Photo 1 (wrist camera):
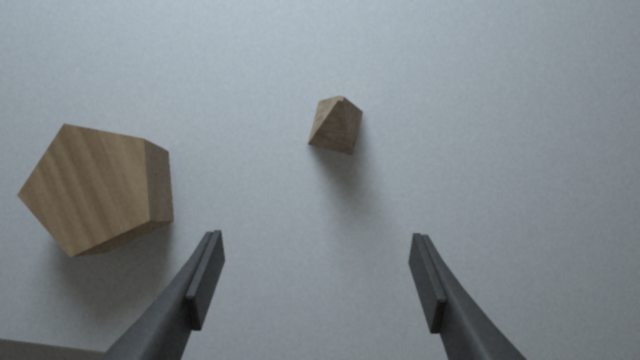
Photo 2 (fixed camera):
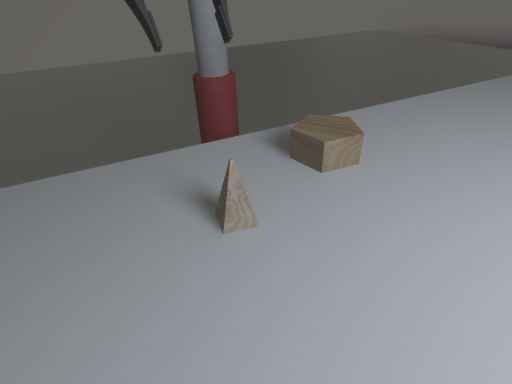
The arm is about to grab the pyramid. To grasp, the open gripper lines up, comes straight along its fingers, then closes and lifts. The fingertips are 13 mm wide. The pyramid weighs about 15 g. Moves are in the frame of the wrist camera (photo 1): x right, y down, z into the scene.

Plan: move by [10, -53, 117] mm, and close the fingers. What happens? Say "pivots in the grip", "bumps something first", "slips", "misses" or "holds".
holds
